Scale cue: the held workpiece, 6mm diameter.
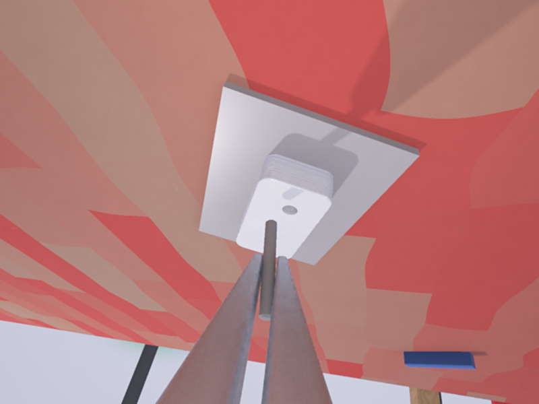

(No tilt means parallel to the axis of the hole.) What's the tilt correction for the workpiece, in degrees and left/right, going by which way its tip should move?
8° right
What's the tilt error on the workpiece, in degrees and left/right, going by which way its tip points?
8° left
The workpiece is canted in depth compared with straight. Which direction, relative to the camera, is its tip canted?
Away from the camera
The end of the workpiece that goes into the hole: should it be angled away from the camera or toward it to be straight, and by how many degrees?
Toward the camera, 2°
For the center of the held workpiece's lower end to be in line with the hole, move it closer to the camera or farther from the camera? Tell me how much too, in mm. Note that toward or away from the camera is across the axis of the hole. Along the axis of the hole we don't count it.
0.9 mm farther
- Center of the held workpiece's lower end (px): (271, 221)
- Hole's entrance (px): (289, 210)
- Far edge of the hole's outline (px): (288, 214)
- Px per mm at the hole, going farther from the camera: 1.2
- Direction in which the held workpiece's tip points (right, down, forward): [0.05, -0.78, 0.63]
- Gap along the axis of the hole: 9.8 mm
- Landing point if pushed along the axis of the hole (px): (274, 206)
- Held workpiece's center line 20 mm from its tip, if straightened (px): (263, 257)
